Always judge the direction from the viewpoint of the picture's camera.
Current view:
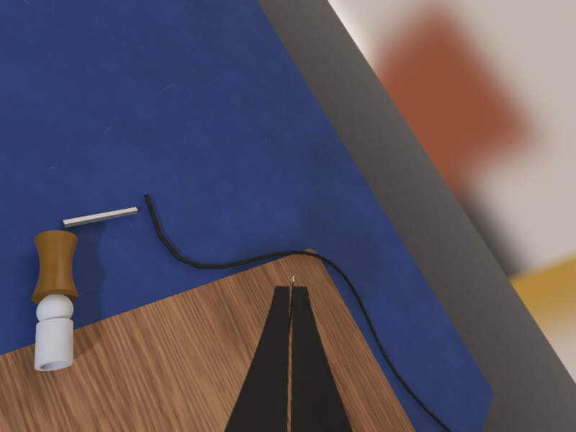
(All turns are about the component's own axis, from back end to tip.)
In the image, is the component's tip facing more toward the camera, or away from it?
Away
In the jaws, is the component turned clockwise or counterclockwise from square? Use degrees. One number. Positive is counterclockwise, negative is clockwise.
-1
